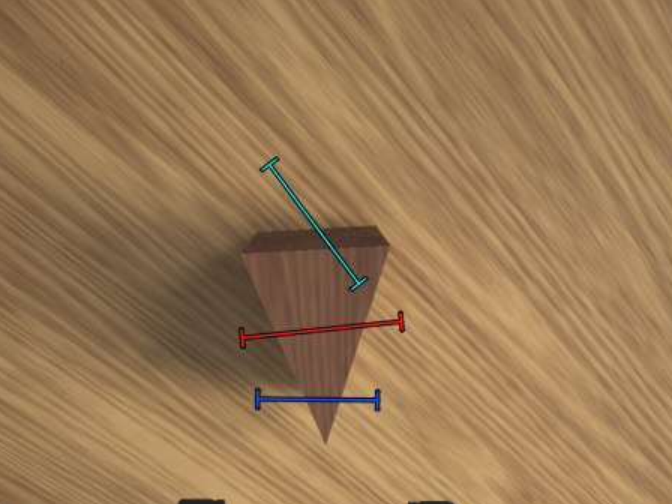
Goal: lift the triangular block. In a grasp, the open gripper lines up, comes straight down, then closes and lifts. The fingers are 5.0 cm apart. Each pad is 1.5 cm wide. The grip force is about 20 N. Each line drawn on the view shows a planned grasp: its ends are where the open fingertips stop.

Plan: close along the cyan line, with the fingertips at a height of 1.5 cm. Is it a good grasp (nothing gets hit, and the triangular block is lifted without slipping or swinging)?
No
